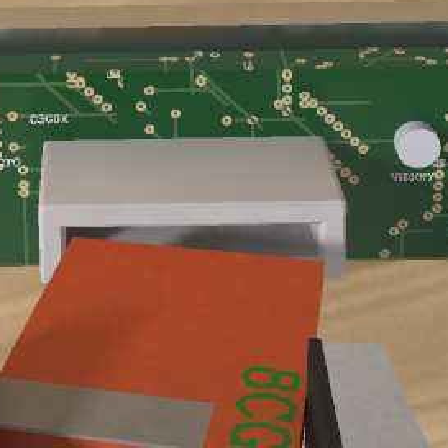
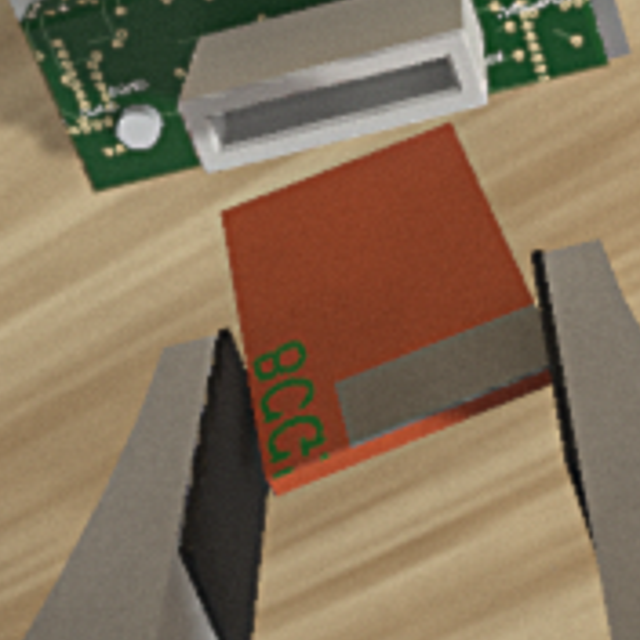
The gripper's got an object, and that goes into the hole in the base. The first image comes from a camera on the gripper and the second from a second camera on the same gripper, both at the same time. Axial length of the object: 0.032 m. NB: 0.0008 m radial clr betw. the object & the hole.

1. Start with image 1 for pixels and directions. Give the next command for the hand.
Swing the object's back end 12° to the right and 8° further from the camera, pivoting on its leading end. Move the object 3.2 mm further from the camera. Then slide it straight in.
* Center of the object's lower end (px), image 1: (196, 258)
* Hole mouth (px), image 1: (192, 244)
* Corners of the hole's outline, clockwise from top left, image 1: (65, 230), (320, 226), (319, 259), (66, 262)
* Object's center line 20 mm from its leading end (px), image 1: (159, 369)
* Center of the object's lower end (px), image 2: (338, 172)
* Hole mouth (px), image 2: (331, 104)
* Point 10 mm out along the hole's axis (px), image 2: (324, 161)
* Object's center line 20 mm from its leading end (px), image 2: (384, 317)
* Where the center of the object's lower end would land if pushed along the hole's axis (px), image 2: (343, 130)
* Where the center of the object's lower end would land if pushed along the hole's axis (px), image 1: (190, 216)

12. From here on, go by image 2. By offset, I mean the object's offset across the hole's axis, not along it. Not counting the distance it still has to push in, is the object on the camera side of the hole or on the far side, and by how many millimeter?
On the far side, 2.9 mm.

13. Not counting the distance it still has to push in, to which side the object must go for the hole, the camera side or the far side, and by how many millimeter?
To the camera side, 2.9 mm.
